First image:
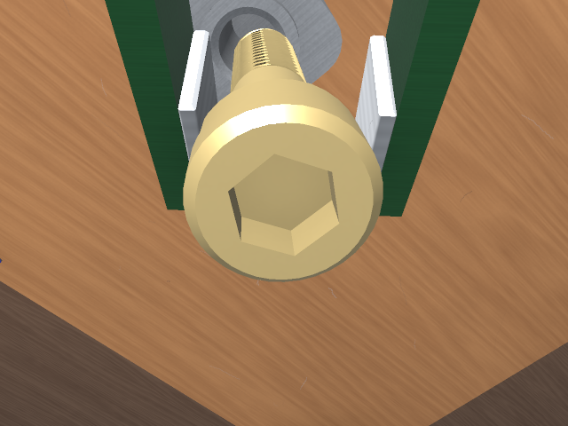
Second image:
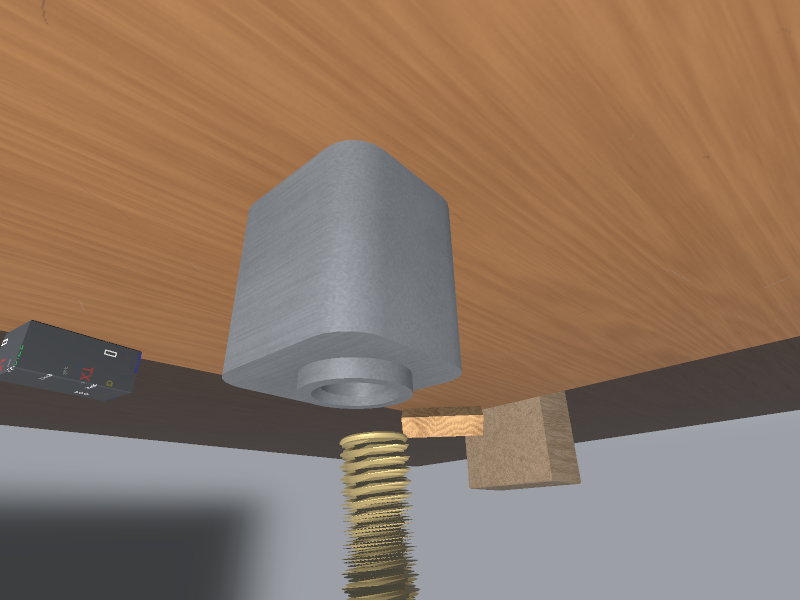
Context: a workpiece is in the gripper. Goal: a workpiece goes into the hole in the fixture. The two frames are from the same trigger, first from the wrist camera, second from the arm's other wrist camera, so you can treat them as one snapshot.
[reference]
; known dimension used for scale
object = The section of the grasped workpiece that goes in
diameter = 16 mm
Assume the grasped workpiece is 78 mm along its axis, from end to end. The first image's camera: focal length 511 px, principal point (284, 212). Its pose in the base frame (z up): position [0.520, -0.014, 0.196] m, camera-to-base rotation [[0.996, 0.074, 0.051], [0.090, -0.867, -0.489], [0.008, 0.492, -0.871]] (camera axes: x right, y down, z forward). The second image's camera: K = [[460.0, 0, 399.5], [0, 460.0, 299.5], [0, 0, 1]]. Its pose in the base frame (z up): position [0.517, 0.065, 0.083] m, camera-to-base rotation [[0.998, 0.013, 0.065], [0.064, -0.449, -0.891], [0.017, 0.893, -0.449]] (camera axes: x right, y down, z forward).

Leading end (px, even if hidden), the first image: (264, 59)
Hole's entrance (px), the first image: (249, 48)
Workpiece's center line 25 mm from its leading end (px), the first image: (268, 86)
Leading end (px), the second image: (374, 437)
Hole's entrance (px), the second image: (355, 395)
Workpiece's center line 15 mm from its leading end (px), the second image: (377, 509)
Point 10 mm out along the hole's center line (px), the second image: (354, 438)
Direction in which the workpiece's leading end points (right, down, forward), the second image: [-0.07, -0.89, 0.45]
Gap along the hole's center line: 9.8 mm
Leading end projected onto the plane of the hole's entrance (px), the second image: (374, 395)
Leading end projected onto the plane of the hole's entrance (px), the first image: (265, 51)
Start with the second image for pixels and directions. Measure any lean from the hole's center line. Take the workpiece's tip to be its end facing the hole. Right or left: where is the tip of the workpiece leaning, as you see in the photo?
left
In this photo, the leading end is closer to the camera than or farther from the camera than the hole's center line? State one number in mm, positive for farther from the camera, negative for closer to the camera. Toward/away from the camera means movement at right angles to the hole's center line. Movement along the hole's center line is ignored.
0.4
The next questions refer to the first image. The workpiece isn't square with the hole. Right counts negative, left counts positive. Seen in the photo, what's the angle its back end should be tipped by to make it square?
3°
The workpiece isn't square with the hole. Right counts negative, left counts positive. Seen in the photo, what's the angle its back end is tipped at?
-3°
